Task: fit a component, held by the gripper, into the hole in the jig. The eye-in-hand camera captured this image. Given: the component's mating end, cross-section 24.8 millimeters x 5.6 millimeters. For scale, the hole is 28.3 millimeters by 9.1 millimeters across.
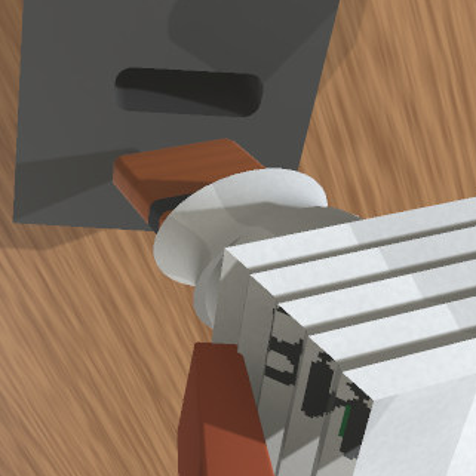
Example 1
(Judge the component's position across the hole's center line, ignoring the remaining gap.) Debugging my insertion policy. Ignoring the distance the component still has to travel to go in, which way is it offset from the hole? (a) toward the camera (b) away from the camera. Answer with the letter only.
b
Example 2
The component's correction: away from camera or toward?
Toward the camera.
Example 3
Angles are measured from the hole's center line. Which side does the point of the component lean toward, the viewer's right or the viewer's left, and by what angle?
The viewer's left, 19.6°
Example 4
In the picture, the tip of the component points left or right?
left
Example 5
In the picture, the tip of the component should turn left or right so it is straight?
right
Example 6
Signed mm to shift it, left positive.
-5.9 mm
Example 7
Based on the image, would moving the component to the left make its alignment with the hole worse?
Yes
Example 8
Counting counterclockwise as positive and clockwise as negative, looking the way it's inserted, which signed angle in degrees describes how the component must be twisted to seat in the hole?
-2.9°
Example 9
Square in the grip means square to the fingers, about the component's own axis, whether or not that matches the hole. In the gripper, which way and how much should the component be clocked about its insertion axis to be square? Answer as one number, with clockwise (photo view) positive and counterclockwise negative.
3.2°
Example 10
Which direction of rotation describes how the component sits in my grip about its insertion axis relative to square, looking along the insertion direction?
Counterclockwise
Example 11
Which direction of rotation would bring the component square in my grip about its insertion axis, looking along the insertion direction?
Clockwise
